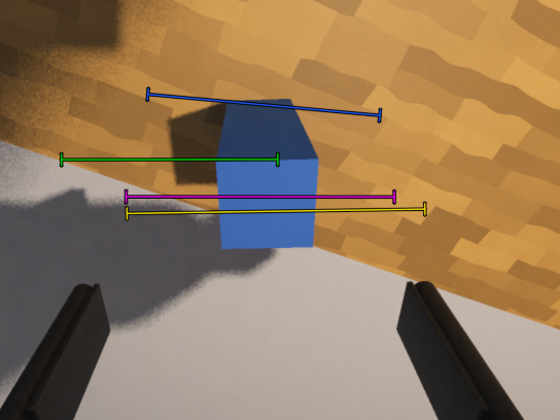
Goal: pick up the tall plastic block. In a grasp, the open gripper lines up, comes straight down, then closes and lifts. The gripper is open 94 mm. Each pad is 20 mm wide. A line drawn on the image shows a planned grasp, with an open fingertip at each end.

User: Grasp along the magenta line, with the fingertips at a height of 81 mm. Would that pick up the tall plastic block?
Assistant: Yes.
